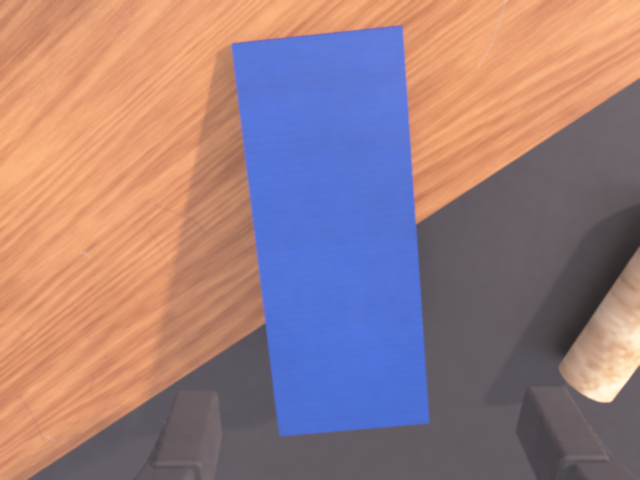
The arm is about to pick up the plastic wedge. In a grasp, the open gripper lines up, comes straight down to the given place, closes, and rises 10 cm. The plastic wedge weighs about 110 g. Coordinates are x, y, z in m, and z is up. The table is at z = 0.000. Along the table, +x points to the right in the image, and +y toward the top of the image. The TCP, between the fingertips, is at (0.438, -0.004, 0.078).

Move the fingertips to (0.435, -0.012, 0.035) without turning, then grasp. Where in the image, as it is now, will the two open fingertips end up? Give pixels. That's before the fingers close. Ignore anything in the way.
(231, 326) and (453, 324)

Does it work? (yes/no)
no

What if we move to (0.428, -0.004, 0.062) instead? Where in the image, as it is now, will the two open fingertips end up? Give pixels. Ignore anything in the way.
(188, 366) and (456, 364)

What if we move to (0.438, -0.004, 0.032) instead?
(242, 299) and (465, 297)
